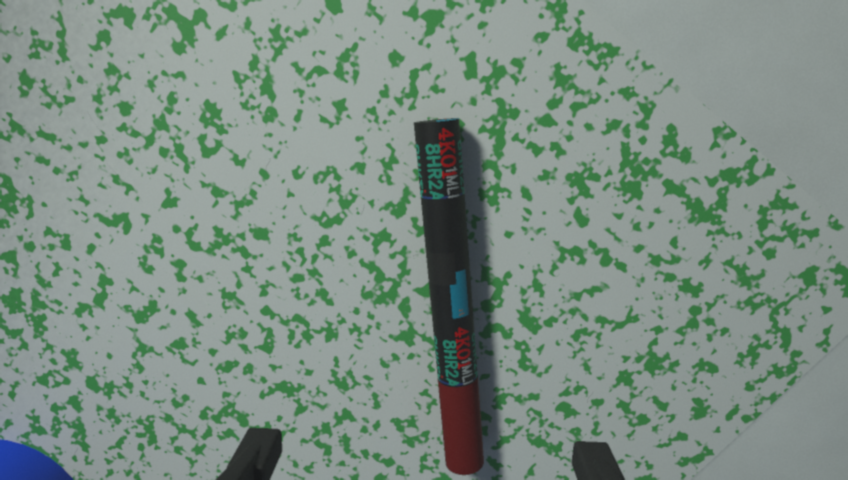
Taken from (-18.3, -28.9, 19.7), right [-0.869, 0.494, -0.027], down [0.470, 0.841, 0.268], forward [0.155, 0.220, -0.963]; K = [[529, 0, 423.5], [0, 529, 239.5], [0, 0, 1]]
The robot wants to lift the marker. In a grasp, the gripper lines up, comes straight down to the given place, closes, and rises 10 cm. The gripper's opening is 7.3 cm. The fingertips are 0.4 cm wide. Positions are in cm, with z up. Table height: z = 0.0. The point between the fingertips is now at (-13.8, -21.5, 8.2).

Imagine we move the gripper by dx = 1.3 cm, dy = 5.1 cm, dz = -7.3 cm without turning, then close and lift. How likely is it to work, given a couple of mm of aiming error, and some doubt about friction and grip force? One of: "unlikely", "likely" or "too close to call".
too close to call
